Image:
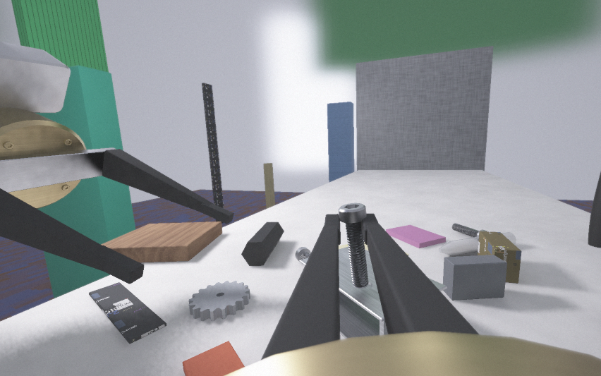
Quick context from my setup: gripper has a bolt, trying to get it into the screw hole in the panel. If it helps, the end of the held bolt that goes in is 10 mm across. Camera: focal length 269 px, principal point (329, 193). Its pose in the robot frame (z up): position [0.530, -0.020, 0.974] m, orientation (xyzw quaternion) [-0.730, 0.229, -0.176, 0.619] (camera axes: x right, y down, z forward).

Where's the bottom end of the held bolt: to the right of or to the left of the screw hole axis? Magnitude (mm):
Left, 2.2 mm

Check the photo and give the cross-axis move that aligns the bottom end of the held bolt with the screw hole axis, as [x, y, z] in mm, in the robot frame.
[5.8, 3.5, 0.0]

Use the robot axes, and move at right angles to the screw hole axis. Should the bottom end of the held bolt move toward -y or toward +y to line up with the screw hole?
+y

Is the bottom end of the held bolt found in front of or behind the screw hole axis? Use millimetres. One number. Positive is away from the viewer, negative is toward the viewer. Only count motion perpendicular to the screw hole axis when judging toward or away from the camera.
-6.4

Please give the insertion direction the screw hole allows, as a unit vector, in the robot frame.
[0.00, 0.00, -1.00]

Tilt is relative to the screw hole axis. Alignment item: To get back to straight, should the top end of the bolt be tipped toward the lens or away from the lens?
The top end should be tipped 3.9° away from the lens.

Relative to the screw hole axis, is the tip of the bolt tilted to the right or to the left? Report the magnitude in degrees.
Right, 5.4°

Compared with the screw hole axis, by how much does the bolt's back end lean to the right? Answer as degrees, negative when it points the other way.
-5.4
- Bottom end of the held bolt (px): (360, 284)
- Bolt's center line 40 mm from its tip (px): (353, 221)
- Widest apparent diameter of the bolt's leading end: 16 px
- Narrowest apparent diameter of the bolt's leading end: 9 px
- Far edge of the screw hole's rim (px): (364, 281)
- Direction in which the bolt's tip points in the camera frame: [0.13, 0.97, 0.23]
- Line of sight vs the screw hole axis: 61.4°
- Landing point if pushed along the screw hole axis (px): (360, 290)
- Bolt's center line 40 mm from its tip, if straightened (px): (360, 219)
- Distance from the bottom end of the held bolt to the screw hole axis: 6.8 mm
